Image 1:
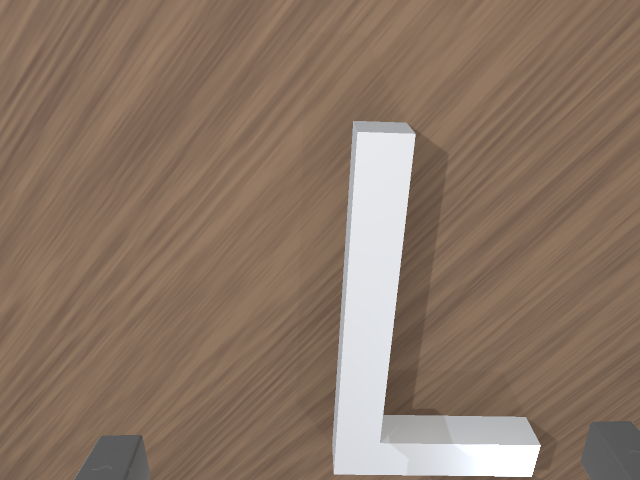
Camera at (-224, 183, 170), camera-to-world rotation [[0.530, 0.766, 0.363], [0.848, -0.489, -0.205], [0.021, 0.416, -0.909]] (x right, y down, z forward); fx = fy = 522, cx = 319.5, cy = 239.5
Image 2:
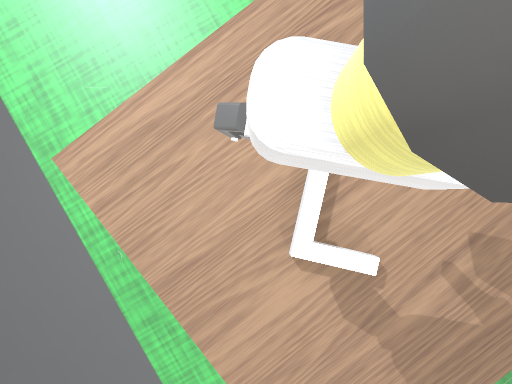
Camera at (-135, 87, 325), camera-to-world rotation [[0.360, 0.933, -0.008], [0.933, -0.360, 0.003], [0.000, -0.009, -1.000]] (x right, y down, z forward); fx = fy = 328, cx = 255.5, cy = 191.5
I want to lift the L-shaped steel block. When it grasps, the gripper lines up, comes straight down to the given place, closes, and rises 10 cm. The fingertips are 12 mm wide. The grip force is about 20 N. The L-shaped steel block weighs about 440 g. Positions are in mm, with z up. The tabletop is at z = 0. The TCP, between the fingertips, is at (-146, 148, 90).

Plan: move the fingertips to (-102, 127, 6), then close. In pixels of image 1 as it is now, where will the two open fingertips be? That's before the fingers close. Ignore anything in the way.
(238, 376) and (471, 370)

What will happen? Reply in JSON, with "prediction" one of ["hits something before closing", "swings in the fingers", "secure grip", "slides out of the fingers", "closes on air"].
{"prediction": "secure grip"}
